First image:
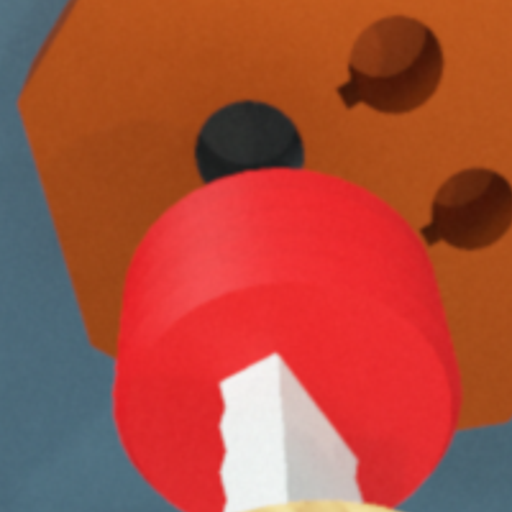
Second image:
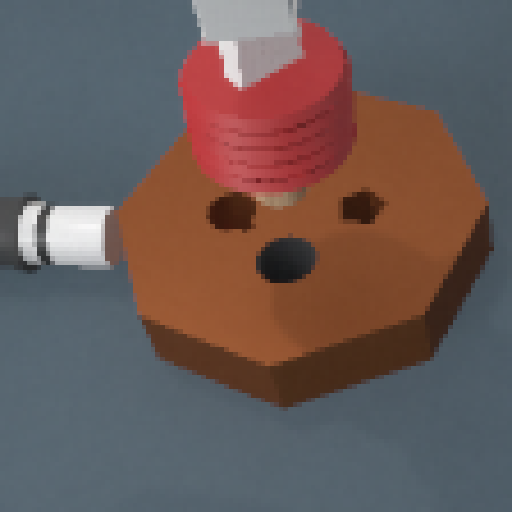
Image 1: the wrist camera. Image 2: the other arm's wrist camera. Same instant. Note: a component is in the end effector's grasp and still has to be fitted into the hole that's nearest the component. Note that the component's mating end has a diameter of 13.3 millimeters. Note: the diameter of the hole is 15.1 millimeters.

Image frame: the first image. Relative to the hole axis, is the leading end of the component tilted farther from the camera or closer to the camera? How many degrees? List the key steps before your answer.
Leading end at x=277, y=243
30 mm back along its center line: x=288, y=384
If it were straight, that would be at x=291, y=362
The difference has a component of 22.5 px farther from the camera
At about 8.18 px/mm, that's 22.5 / 8.18 = 2.8 mm
Its tail end leans asin(2.8 / 30) = 5° that way, so its leading end points closer to the camera
Final answer: closer, 5°

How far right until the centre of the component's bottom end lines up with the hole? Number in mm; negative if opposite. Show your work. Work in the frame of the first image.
Leading end at x=277, y=243, hole at x=250, y=155
Gap along the axis ≈ 22.0 mm
Pushed straight in, it lands at x=270, y=177
Its miss has a component of 17.7 px right
Scale that way ≈ 7.21 px/mm
Offset = 17.7 / 7.21 = 2.5 mm
Final answer: -2.5

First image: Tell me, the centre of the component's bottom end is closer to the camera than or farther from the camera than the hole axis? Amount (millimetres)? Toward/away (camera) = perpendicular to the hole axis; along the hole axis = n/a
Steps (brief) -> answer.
The first image: leading end at x=277, y=243, hole at x=250, y=155
The second image: leading end at x=280, y=187, hole at x=286, y=260
Let g be the gap along the axis, d the offset away from the first image's camera, and s the offset to the right in the first image
s ≈ 2.5 mm
In the first image it looks 10.7 mm out along the axis: 0.35 g + 0.94 d - 0.02 s = 10.7
In the second image it looks 16.4 mm out along the axis: 0.67 g - 0.03 d + 0.75 s = 16.4
Solving: g = 21.8 mm, d = 3.3 mm
Final answer: farther, 3.3 mm

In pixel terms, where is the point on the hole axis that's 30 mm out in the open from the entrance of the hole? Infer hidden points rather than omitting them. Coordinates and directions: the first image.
x=257, y=247

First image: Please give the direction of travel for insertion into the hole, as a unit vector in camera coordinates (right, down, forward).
[-0.12, -0.61, 0.78]

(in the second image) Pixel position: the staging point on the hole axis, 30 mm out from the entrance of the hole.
x=261, y=173

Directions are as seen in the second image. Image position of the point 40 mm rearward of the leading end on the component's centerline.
x=262, y=52

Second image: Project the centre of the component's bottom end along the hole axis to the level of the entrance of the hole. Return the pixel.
x=297, y=249

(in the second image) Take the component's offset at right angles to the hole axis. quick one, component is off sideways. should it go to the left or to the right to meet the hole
to the left
